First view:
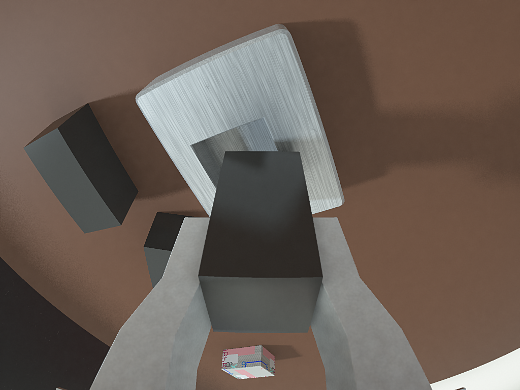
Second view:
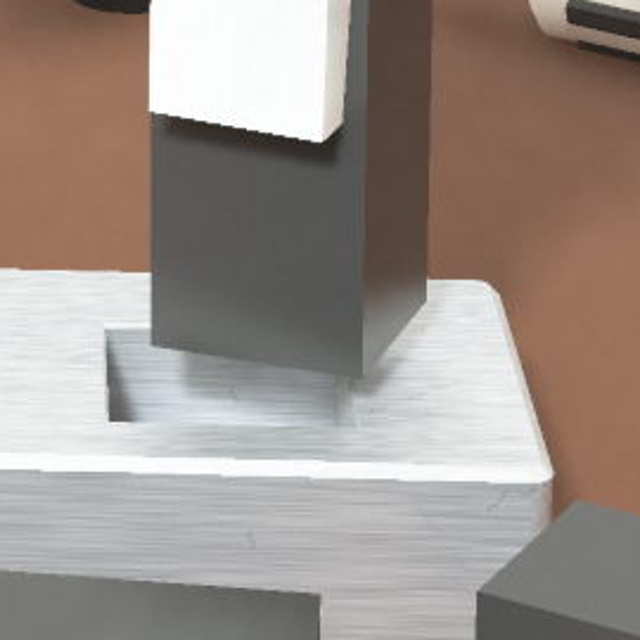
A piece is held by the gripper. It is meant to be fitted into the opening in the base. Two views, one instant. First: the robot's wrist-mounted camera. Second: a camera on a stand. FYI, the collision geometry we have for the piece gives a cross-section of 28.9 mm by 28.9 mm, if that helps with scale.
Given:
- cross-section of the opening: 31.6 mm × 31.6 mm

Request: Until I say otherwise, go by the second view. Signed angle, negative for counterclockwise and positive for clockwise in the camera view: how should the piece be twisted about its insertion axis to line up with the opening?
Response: -22°
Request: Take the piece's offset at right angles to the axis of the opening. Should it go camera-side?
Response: Yes.
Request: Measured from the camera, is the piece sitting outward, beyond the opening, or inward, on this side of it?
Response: Outward
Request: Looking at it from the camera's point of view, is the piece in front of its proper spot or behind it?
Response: behind
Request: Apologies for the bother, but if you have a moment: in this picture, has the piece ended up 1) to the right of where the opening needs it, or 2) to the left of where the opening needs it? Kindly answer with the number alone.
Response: 1
